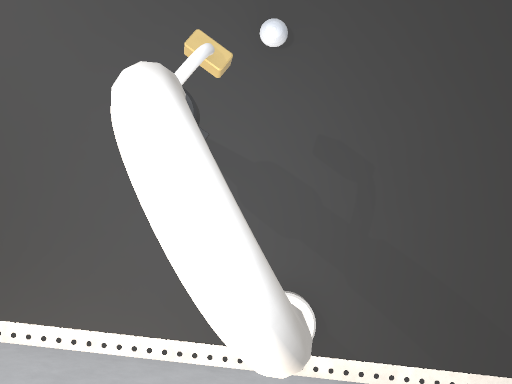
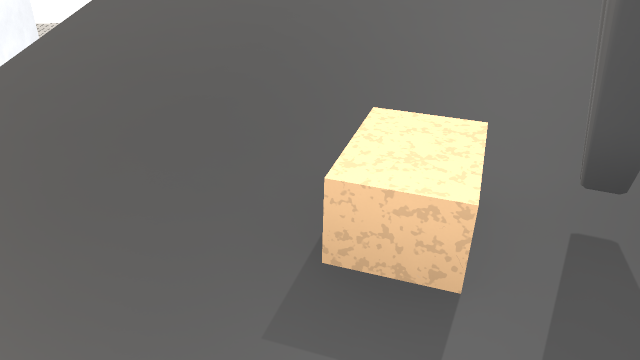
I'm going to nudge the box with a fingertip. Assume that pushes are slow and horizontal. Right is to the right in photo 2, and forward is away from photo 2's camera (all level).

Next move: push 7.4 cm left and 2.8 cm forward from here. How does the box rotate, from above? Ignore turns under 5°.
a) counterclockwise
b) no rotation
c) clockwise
a
